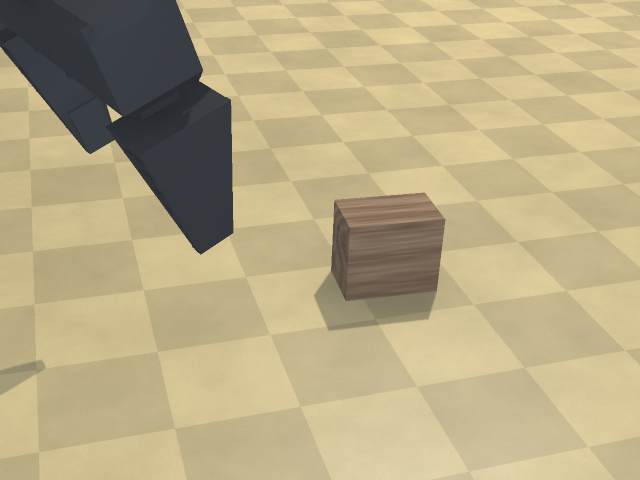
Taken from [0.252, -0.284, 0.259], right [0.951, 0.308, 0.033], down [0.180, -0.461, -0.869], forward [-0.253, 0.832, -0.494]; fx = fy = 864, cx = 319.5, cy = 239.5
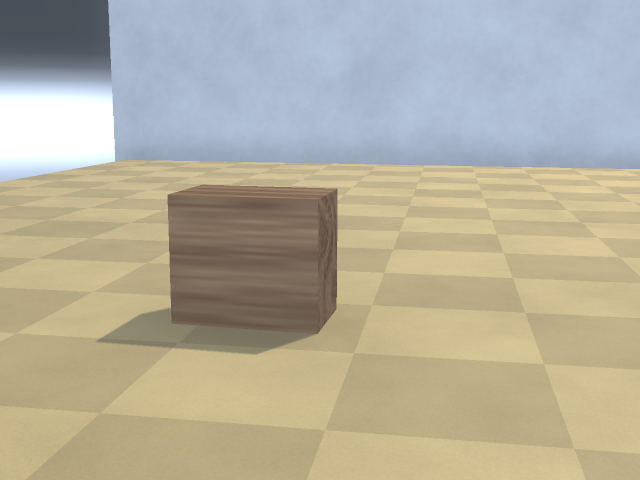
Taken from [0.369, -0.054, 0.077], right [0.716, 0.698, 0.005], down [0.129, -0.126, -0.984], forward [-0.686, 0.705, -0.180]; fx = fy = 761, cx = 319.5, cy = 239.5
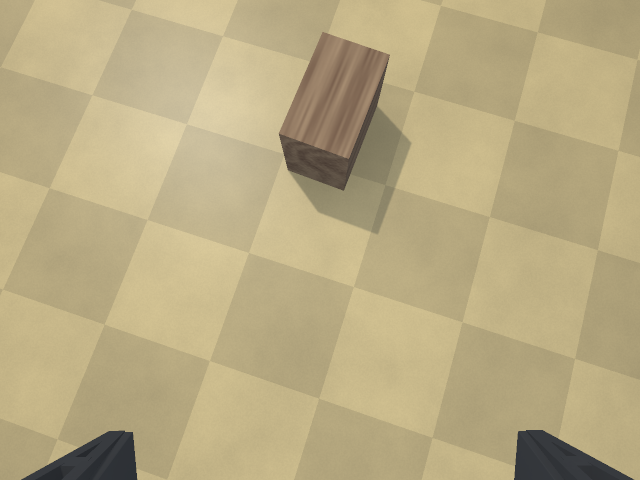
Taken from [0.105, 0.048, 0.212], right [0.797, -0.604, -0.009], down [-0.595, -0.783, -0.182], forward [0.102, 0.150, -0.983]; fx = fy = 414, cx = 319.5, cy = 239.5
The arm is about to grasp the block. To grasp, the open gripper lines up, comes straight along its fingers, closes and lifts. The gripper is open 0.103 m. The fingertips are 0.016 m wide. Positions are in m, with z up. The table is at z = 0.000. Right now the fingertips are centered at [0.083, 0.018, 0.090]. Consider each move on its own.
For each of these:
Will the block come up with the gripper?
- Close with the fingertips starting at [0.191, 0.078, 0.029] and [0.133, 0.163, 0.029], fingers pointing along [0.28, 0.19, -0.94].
Yes.
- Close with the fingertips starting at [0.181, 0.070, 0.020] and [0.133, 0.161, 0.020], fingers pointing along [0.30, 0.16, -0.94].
Yes.
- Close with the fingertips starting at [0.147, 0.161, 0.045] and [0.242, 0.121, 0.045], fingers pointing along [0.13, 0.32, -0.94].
No.
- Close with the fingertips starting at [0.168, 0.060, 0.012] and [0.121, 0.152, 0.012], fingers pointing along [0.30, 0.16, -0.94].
Yes.
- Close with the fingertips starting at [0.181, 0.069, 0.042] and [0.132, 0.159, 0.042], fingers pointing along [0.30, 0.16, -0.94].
Yes.
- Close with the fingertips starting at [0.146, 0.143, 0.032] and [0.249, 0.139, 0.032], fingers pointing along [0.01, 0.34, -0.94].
No.
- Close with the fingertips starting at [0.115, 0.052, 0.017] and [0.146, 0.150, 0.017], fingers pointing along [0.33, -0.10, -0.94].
No.
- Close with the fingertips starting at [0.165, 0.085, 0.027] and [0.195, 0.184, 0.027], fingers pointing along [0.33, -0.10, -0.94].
Yes.
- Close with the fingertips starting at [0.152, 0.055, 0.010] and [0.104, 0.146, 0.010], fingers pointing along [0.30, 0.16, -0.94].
No.
